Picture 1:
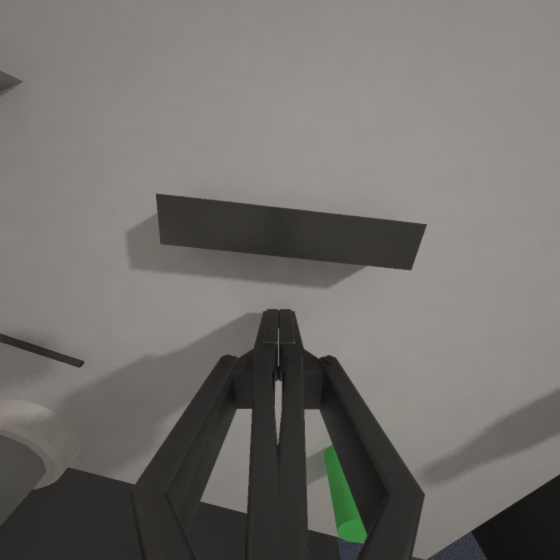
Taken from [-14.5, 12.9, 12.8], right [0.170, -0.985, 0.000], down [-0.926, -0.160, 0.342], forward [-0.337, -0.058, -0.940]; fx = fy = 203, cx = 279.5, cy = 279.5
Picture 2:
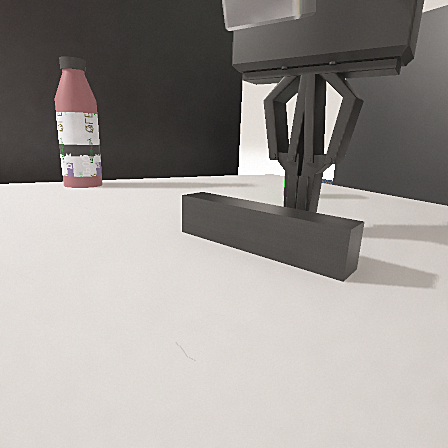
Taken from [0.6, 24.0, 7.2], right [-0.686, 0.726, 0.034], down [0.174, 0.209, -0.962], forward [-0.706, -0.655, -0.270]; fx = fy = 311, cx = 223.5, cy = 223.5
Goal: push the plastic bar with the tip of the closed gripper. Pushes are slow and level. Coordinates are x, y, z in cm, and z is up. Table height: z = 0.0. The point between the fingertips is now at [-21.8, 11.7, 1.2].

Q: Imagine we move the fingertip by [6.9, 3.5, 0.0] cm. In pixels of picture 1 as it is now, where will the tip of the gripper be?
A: [236, 207]

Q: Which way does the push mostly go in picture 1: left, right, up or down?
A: up

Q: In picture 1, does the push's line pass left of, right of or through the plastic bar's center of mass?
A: Left of it

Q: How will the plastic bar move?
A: It slides, and turns clockwise by about 30° (seen from above).

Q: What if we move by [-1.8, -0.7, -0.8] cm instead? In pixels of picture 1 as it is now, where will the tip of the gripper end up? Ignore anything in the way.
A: [283, 341]
